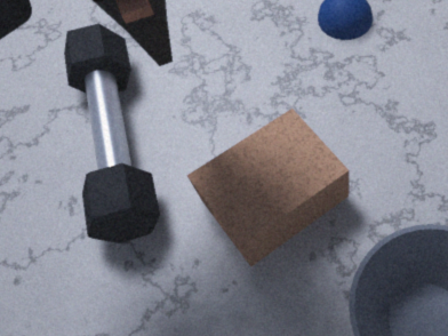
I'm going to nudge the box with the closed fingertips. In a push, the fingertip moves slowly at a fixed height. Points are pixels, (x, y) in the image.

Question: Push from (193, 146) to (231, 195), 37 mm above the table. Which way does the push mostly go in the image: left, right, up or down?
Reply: down

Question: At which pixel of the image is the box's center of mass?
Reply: (272, 186)

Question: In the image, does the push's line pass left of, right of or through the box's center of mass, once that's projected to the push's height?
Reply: Left of it

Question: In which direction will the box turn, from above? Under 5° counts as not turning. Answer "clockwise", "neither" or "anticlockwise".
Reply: anticlockwise
